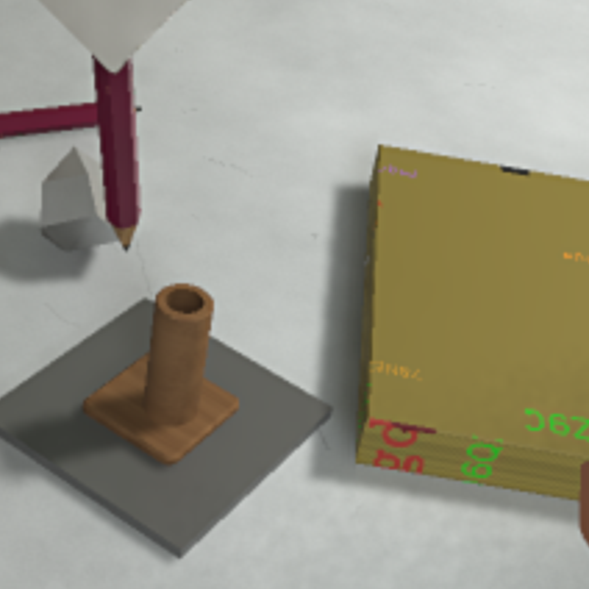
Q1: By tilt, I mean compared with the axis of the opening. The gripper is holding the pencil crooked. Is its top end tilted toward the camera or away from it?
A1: toward
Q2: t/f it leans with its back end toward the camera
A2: true
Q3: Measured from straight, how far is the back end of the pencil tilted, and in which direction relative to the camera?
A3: 10°, toward the camera
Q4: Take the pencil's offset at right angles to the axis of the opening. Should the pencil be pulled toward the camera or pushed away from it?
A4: pulled
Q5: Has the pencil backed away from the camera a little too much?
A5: Yes
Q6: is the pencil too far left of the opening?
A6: yes
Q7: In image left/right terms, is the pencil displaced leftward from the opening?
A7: Yes
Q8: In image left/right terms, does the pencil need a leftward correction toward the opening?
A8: No
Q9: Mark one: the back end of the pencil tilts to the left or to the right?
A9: left
